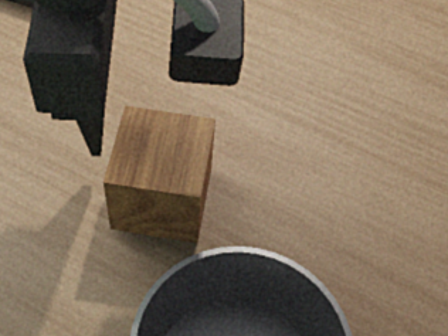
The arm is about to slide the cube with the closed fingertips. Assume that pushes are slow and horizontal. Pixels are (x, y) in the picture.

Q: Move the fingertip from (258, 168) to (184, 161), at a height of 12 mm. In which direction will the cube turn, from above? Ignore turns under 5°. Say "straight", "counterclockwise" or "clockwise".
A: counterclockwise

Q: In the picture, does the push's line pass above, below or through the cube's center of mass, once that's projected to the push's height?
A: Above it

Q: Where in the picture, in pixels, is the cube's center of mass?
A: (161, 175)

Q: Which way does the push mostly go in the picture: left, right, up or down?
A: left
